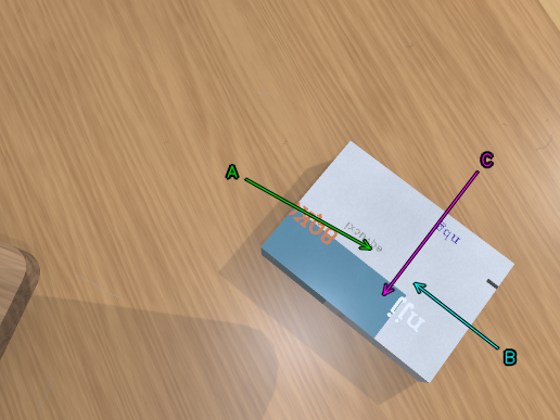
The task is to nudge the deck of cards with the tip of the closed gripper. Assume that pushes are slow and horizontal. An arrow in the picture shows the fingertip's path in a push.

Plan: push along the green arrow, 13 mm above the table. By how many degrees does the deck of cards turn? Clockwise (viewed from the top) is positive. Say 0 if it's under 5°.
0
